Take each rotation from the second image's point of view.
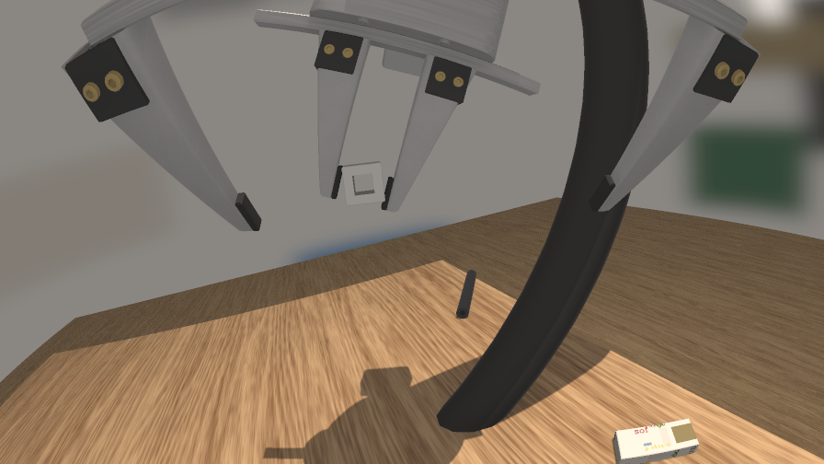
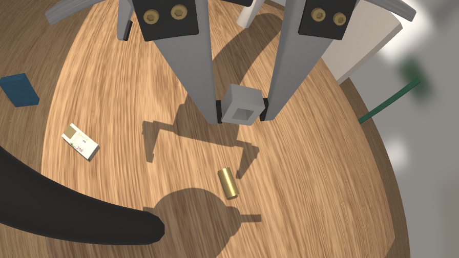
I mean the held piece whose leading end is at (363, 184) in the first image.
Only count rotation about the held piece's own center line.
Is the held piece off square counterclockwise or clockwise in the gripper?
clockwise

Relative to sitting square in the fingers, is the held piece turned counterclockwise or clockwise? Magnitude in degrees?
clockwise, 20 deg
